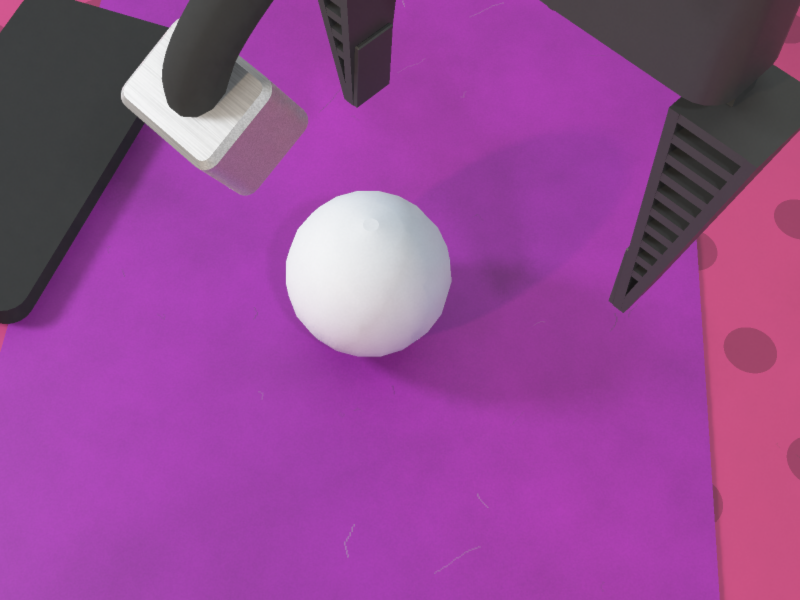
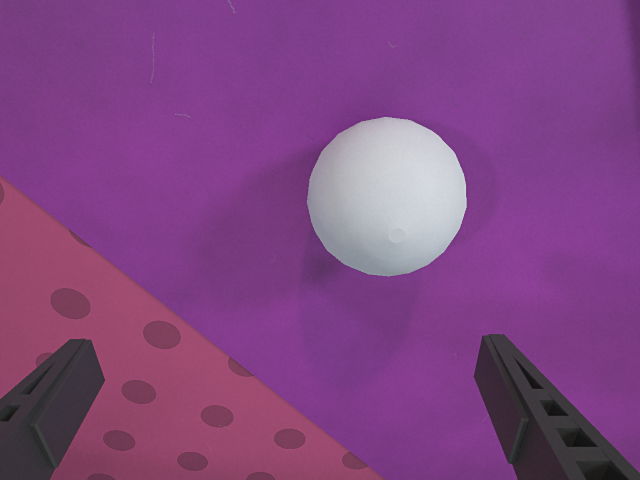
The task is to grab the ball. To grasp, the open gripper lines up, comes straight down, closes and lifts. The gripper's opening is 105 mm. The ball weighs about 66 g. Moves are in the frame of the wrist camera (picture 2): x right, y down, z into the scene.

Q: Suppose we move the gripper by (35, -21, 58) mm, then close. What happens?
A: It slips out as the fingers close.

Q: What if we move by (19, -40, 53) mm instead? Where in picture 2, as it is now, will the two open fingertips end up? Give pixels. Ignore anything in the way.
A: (212, 223) and (476, 220)

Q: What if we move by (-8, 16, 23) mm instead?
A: (108, 388) and (427, 385)

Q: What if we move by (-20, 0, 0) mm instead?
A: (29, 359) and (406, 355)
